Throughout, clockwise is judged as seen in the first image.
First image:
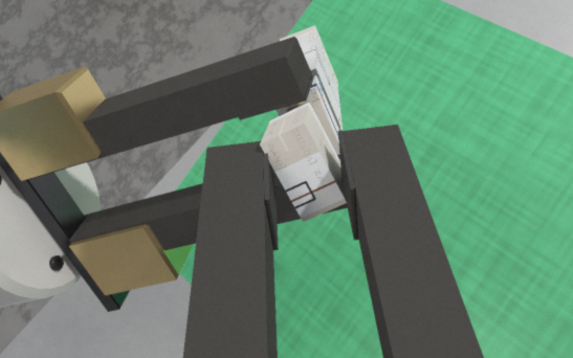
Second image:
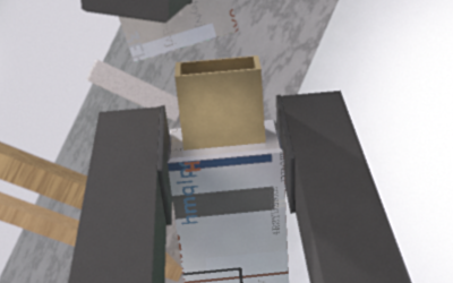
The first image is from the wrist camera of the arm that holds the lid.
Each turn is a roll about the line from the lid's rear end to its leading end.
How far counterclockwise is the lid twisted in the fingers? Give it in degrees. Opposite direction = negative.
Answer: 21
